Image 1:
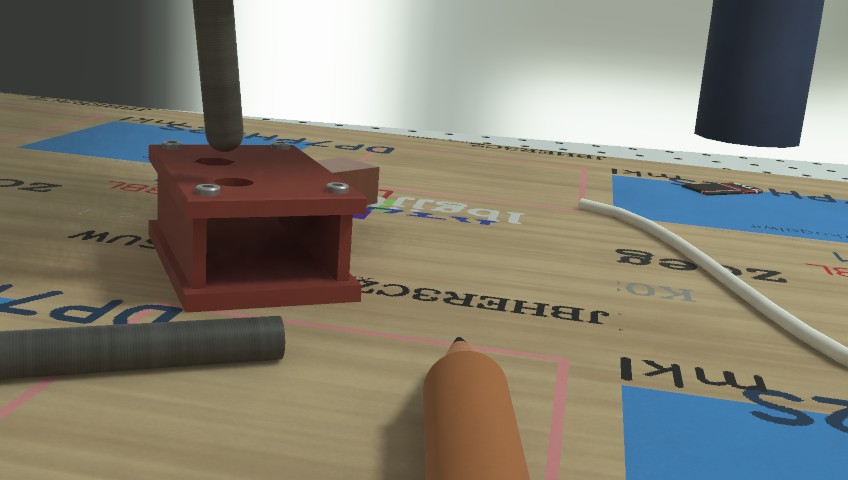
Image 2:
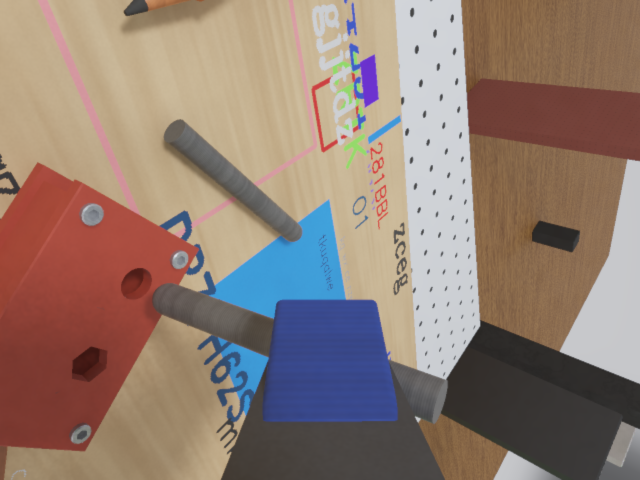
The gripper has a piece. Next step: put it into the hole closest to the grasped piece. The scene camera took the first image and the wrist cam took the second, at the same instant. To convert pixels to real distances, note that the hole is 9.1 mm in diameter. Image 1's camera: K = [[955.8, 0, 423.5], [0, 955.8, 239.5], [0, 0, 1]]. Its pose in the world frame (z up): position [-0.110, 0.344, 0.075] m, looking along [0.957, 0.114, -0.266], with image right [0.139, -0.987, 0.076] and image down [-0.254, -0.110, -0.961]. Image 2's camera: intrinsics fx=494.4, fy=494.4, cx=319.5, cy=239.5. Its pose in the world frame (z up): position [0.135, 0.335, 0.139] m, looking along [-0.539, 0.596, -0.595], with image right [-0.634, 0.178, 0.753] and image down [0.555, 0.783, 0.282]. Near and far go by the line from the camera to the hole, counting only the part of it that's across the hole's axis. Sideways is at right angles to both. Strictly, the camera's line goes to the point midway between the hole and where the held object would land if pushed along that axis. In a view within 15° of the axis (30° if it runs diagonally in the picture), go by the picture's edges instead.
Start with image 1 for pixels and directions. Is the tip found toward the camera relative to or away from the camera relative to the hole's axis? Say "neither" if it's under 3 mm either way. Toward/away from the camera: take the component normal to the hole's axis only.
neither

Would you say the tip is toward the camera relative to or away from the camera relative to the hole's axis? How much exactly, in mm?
Toward, 0.6 mm

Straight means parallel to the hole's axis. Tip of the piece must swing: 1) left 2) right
1

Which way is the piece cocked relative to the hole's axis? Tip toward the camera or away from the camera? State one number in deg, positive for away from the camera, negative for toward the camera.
9

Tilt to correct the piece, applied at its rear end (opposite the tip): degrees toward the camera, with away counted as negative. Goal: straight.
-9°
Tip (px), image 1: [226, 150]
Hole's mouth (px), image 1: [233, 182]
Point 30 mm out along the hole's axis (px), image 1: [236, 51]
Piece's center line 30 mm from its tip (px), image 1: [214, 20]
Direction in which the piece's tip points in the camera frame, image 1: [0.00, 0.91, 0.42]
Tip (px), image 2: [157, 295]
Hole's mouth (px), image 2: [136, 283]
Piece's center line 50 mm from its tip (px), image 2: [320, 356]
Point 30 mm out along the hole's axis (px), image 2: [205, 326]
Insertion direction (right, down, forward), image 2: [-0.75, -0.28, 0.60]
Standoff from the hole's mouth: 7.5 mm
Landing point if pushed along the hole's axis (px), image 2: [142, 285]
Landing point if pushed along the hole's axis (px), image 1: [225, 182]

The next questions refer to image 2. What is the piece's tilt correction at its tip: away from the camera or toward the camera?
The tip needs 6° away from the camera.
